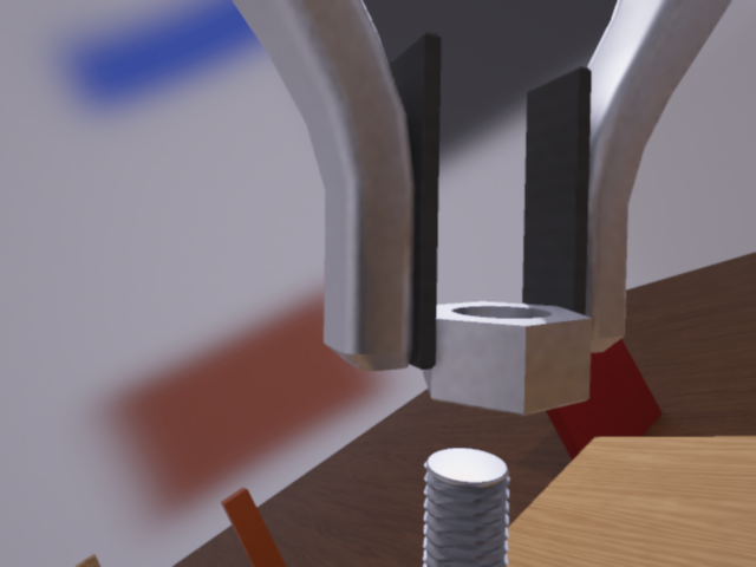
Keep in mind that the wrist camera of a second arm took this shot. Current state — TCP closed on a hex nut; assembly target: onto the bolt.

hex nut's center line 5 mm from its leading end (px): (499, 343)
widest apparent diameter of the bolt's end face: 83 px
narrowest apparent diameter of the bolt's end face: 33 px
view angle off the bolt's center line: 67°
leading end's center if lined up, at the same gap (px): (468, 379)
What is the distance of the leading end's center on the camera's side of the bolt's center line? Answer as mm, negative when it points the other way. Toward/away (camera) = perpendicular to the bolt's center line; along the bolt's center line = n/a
+2.7
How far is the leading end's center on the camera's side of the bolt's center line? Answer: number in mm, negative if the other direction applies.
+2.7
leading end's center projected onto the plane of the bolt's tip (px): (497, 476)
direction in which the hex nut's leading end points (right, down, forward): [0.00, 1.00, 0.07]
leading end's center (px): (498, 387)
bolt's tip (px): (466, 463)
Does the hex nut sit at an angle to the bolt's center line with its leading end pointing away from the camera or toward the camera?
away
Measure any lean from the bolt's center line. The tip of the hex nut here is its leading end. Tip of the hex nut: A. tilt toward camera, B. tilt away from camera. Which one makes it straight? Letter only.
A
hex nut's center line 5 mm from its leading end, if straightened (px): (499, 343)
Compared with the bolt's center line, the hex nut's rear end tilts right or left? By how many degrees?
0°
